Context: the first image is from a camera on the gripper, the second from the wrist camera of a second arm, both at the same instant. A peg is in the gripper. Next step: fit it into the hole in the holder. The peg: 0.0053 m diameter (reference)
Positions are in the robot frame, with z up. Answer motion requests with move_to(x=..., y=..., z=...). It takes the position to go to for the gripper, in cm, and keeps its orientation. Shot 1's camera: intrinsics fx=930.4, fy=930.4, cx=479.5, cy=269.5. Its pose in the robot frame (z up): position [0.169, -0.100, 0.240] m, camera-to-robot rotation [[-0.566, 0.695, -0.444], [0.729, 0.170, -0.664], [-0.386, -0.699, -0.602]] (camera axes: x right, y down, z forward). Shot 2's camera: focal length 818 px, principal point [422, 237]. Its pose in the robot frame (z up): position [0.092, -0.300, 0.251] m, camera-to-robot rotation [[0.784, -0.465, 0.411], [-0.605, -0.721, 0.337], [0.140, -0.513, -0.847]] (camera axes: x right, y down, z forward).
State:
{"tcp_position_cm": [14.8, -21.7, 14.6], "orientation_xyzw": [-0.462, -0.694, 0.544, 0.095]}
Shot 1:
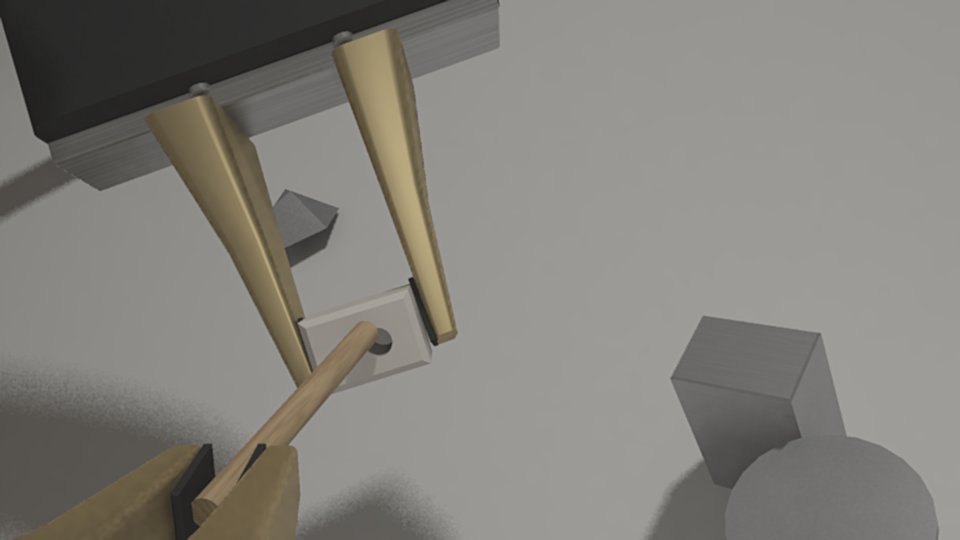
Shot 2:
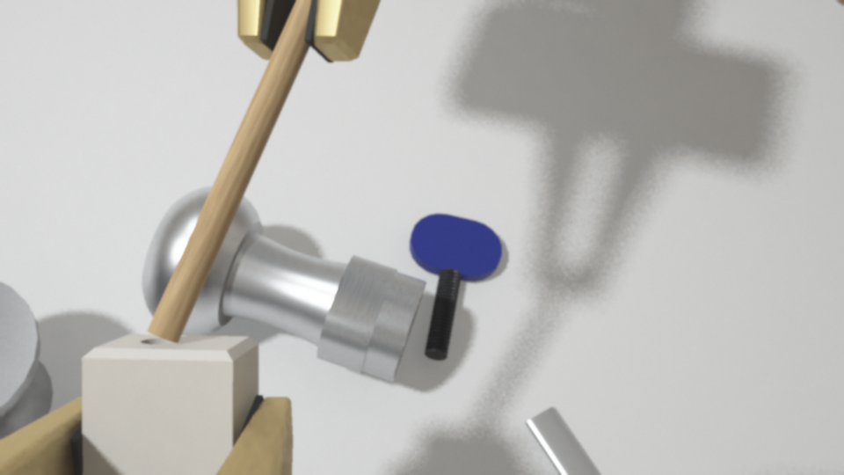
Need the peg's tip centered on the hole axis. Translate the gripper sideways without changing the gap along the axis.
move_to(x=14.8, y=-21.5, z=14.4)
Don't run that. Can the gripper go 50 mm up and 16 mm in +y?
move_to(x=14.8, y=-20.1, z=19.6)
